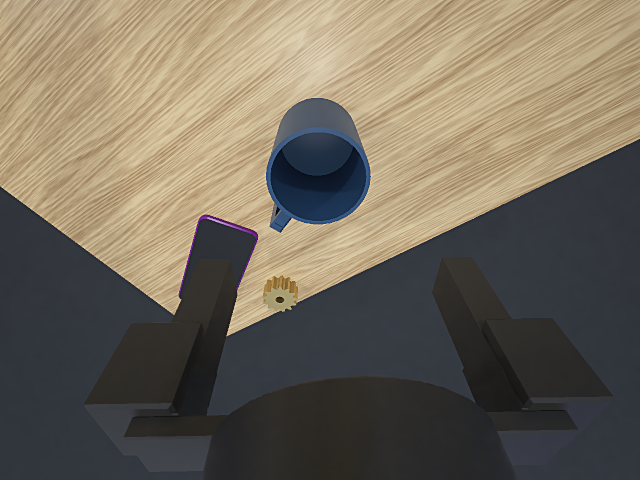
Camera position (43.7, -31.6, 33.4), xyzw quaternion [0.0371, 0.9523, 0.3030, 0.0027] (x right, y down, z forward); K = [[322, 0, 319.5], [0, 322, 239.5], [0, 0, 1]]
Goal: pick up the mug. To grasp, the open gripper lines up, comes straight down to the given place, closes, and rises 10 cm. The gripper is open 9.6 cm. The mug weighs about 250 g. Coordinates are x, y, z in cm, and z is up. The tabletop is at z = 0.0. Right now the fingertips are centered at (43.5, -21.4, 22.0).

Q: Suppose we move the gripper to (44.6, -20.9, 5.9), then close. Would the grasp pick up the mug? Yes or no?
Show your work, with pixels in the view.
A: Open fingertips: (259, 160) and (367, 160)
Their height above the table: 5.9 cm
Way in: clear.
The fingers overlap it by 3.9 cm from their tips.
Width at the pads: 8.2 cm
Once gripped, the pads press on it head-on.
Weight: about 250 g
Center of mass: (313, 159), 0.8 cm horizontally from the middle of where it's gripped
The pads can hold that.
Answer: Yes
